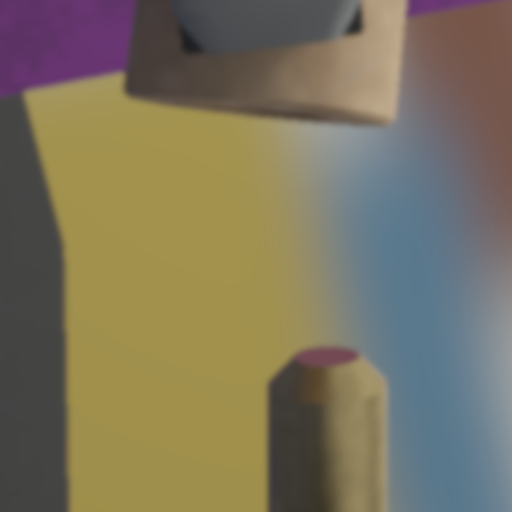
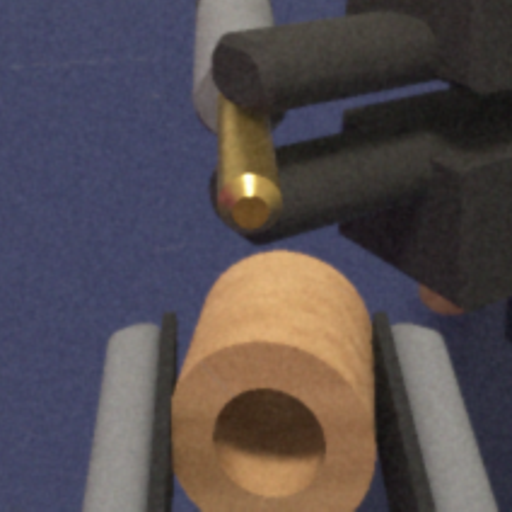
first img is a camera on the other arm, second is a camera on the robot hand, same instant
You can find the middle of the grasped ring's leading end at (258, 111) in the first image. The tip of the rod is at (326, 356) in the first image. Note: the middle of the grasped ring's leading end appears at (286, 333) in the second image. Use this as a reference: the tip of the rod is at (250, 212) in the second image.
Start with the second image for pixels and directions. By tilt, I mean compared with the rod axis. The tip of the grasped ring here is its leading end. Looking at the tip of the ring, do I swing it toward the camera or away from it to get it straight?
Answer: Toward
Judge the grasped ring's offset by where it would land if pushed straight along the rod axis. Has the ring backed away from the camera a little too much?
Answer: Yes
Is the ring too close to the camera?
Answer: No.
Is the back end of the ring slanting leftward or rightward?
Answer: It slants leftward.
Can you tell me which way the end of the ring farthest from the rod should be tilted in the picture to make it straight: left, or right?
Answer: Right
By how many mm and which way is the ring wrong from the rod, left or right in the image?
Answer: 2.0 mm right
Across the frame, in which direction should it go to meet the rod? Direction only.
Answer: left
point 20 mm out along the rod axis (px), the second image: (262, 347)
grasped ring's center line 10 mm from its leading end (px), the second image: (274, 405)
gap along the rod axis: 13.2 mm
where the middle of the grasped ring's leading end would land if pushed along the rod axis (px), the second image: (275, 246)
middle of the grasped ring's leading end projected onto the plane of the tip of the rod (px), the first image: (256, 371)
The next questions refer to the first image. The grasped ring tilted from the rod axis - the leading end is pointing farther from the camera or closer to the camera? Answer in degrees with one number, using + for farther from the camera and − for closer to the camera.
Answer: -10
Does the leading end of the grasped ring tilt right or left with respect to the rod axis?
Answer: left
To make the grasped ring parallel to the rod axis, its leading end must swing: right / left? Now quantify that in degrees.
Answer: right, 7°
